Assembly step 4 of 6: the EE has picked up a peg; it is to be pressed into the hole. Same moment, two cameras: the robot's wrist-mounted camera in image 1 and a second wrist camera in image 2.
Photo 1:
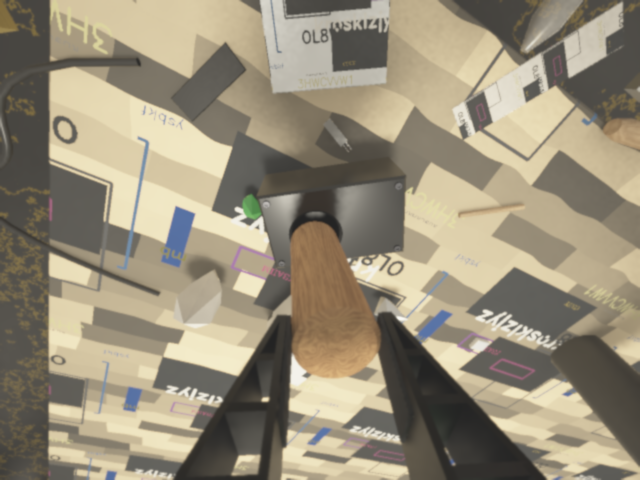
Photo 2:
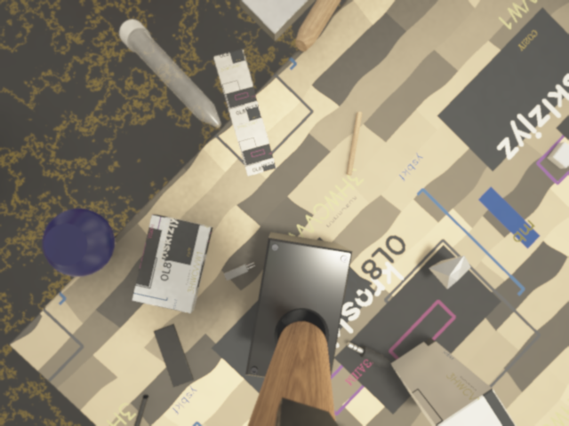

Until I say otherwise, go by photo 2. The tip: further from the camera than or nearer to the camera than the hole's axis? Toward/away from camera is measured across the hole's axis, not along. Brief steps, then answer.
Photo 2: tip at (302, 345), hole at (301, 335)
Photo 1: tip at (314, 242), hole at (315, 235)
Let g be the gap along the axis, d the offset away from photo 2's camera, and s the offset to the right in photo 2
s ≈ -0.5 mm
In photo 2 it looks 5.8 mm out along the axis: 0.47 g + 0.88 d = 5.8
In photo 1 it looks -1.4 mm across the axis (right is positive): -0.91 d + 0.42 s = -1.4
Solving: g = 9.9 mm, d = 1.3 mm
Answer: further
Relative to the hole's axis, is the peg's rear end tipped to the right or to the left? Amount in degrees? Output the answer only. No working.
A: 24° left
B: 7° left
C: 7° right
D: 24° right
B
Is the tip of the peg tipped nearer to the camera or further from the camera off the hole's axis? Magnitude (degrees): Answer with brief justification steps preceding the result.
If it were straight, the peg would be seen about 30° from end-on
It's seen about 23° from end-on
Its rear end leans 30 - 23 = 7° nearer to the camera, so its tip points further from the camera
Answer: further, 7°
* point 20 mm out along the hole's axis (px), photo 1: (316, 251)
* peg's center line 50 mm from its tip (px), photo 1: (322, 281)
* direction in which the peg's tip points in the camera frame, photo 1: [-0.11, -0.36, 0.93]
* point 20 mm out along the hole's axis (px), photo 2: (304, 352)
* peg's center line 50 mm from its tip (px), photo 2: (296, 396)
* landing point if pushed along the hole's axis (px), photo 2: (301, 337)
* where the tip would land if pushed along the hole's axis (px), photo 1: (313, 235)
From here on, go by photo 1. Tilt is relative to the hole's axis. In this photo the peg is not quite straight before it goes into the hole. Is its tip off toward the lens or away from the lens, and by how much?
Away from the lens, 10°
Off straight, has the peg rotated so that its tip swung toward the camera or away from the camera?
Away from the camera
